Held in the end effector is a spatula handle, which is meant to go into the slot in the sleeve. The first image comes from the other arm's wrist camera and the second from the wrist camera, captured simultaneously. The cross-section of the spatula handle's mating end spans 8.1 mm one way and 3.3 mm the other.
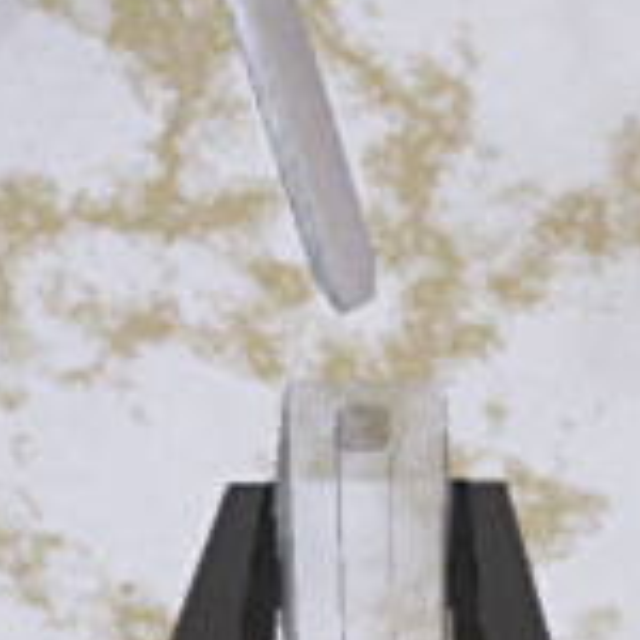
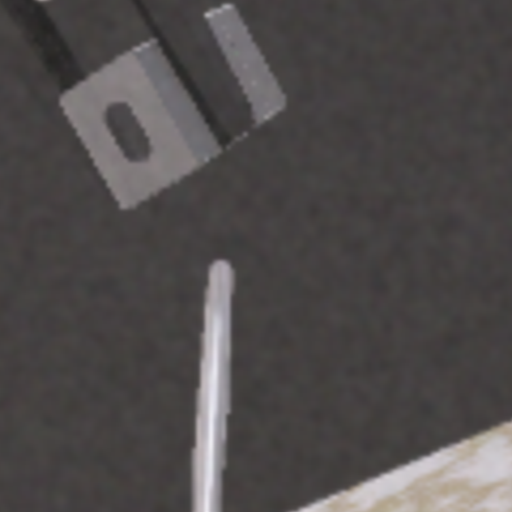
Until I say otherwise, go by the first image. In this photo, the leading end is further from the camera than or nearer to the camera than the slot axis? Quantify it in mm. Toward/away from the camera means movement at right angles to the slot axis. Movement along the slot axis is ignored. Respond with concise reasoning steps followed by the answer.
The first image: leading end at x=357, y=305, slot at x=363, y=427
The second image: leading end at x=219, y=279, slot at x=127, y=132
Let g be the gap along the axis, d the offset away from the first image's camera, and s the offset to the right in the first image
s ≈ -0.3 mm
In the first image it looks 12.3 mm out along the axis: 0.89 g + 0.46 d = 12.3
In the second image it looks 25.5 mm across the axis (down is positive): 1.0 d + 0.05 s = 25.5
Solving: g = 0.6 mm, d = 25.5 mm
Final answer: Further, 25.5 mm
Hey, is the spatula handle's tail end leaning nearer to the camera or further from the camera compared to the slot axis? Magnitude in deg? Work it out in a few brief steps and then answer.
If it were straight, the spatula handle would be seen about 67° from end-on
It's seen about 76° from end-on
Its tail end leans 76 - 67 = 9° further from the camera, so its leading end points nearer to the camera
Final answer: Further, 9°
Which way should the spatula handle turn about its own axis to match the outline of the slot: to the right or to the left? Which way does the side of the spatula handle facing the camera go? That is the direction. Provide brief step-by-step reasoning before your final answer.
Across its leading end, its midline runs from x=341, y=314 to x=372, y=296
Matched to the slot, that would run from x=356, y=311 to x=358, y=299
So it's rolled about 39° to the left
Final answer: Right
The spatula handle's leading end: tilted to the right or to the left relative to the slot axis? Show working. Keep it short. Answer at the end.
Leading end at x=357, y=305
20 mm back along its center line: x=297, y=113
If it were straight, that would be at x=352, y=112
The difference has a component of 56.1 px to the left
At about 10.4 px/mm, that's 56.1 / 10.4 = 5.4 mm
Its tail end leans asin(5.4 / 20) = 16° that way, so its leading end points to the right
Final answer: Right
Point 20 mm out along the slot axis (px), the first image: x=358, y=210
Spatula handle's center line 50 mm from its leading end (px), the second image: x=213, y=393
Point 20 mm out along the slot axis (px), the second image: x=74, y=163
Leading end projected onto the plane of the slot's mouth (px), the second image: x=220, y=278
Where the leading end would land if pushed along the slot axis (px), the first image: x=357, y=310
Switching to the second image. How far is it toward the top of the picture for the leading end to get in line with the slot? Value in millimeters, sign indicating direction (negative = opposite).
20.8
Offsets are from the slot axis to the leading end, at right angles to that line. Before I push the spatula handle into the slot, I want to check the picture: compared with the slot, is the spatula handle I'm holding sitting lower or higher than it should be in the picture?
lower
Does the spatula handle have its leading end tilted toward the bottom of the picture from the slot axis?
Yes
